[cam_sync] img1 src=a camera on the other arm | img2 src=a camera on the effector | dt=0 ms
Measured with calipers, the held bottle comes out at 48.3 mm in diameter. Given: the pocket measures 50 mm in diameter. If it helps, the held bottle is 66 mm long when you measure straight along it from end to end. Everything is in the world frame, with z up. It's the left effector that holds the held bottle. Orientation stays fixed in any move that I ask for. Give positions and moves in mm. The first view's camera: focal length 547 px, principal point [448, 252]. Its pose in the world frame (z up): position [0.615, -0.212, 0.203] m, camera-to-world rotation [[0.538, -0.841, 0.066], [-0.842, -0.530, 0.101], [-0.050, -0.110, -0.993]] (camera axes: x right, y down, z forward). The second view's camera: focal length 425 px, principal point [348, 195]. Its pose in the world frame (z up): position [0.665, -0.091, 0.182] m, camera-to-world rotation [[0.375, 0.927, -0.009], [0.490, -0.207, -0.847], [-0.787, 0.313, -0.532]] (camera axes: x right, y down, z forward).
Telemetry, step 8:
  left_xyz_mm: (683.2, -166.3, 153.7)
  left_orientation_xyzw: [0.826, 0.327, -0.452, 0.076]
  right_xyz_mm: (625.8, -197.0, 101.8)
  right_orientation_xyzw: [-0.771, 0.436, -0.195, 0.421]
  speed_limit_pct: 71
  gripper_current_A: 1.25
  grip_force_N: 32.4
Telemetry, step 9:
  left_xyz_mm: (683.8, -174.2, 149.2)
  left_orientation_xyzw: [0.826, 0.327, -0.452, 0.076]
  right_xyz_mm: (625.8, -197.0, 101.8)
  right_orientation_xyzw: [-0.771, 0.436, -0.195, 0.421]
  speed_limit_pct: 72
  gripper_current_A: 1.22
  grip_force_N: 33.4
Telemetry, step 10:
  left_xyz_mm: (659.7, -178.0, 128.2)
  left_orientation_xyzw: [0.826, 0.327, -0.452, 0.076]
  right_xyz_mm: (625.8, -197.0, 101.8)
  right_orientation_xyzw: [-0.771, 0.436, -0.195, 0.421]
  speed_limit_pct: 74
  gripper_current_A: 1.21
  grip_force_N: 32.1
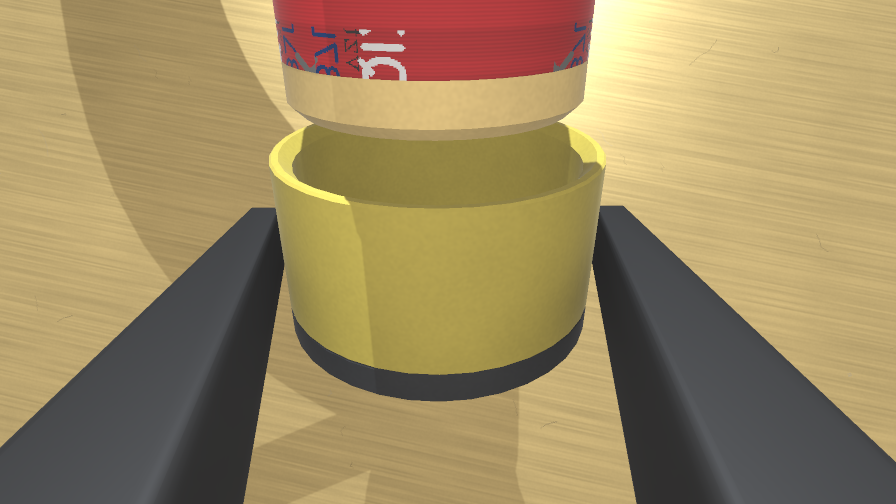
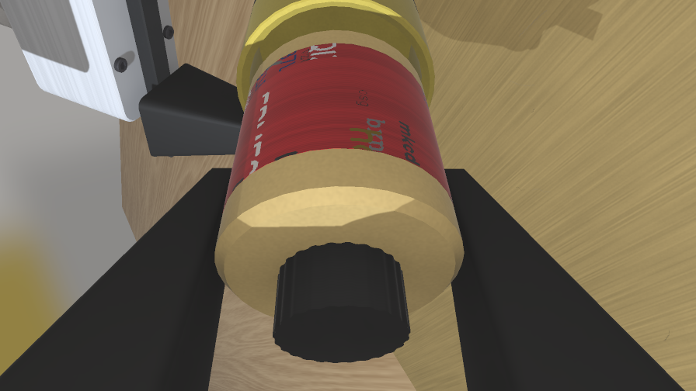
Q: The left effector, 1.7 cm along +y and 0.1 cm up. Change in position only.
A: (0.0, 17.0, 1.0)

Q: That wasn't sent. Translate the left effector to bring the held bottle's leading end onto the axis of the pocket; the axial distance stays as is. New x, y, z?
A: (659.9, -178.3, 128.2)
